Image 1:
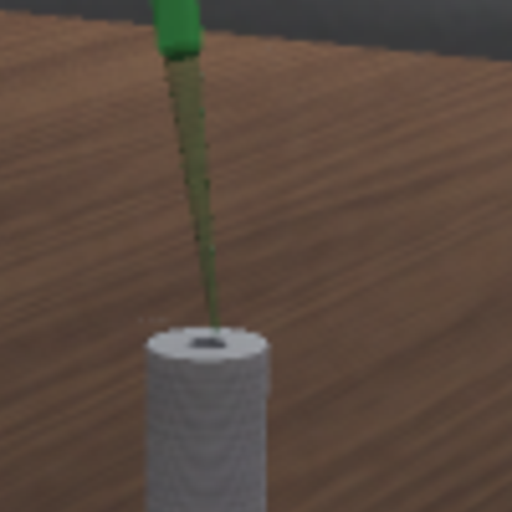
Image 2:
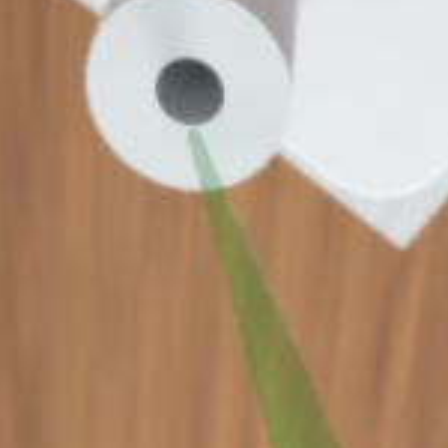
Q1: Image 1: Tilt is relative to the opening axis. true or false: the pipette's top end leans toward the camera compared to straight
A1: false
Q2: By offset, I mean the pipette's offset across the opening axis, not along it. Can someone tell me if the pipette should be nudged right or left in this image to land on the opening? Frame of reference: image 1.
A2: It should be nudged left.
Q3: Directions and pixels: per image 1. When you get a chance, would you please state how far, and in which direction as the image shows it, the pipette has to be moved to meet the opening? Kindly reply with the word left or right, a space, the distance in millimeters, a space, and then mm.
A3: left 1.2 mm
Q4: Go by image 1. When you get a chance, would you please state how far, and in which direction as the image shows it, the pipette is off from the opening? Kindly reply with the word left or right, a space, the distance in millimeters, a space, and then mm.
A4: right 1.2 mm
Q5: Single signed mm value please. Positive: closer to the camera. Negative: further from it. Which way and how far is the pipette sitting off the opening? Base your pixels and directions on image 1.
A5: -3.0
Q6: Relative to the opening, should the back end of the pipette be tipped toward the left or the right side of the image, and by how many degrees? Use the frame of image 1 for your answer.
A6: Toward the right side, 8 degrees
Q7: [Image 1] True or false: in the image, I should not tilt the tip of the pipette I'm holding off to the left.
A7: False
